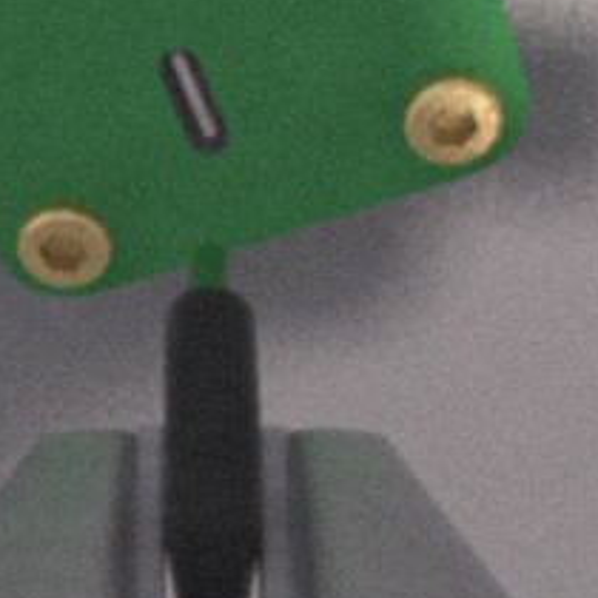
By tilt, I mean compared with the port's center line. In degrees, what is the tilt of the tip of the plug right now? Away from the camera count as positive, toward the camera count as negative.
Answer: -2°

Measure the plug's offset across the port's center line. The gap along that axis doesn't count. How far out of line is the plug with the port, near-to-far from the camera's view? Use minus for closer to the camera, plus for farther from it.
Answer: +5.4 mm

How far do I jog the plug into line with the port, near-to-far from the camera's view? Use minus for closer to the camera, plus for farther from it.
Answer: -5.4 mm

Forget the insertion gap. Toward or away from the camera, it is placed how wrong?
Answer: Too far away from the camera

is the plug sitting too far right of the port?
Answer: yes

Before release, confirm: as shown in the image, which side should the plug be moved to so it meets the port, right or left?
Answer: Left

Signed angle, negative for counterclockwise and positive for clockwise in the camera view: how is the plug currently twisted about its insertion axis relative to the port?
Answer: 21°
